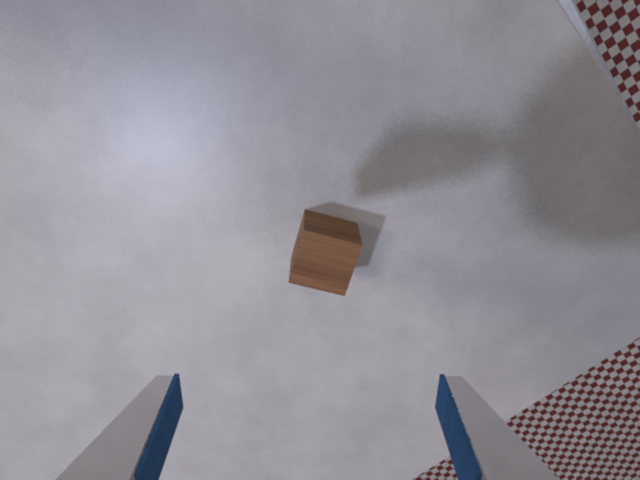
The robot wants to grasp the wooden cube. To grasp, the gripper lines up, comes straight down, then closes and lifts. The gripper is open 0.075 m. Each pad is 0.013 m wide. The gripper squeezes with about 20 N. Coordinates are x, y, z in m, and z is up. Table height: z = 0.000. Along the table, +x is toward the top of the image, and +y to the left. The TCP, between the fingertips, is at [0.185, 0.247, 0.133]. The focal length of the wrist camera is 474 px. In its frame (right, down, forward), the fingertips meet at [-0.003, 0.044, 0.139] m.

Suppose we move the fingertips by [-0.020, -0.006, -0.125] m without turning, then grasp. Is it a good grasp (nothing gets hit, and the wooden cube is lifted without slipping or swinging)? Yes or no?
Yes
